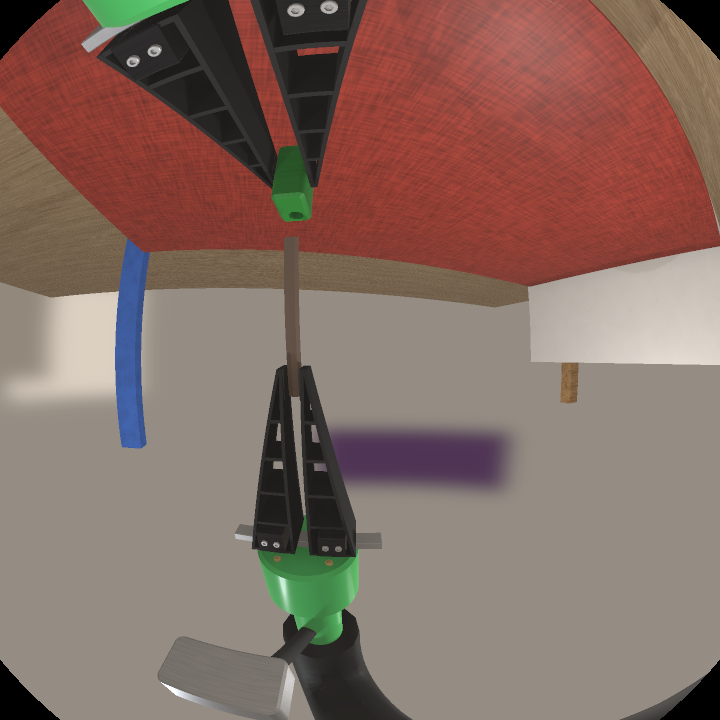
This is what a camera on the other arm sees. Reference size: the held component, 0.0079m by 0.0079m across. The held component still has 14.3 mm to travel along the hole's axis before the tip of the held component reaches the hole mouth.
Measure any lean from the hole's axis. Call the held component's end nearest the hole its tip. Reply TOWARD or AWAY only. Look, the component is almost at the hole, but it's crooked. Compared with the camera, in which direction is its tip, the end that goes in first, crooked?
TOWARD
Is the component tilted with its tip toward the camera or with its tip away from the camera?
It's tilted 13° with its tip toward the camera.
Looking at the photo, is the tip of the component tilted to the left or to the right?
To the left.
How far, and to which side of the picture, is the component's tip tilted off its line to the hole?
4° to the left
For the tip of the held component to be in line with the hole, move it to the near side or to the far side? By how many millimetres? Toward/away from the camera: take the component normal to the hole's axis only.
near side, 0.4 mm
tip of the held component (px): (291, 238)
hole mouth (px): (296, 215)
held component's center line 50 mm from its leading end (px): (292, 329)
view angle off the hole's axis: 60°
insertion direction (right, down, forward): [0.00, -1.00, 0.03]
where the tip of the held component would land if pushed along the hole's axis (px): (293, 215)
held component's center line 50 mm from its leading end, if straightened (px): (286, 329)
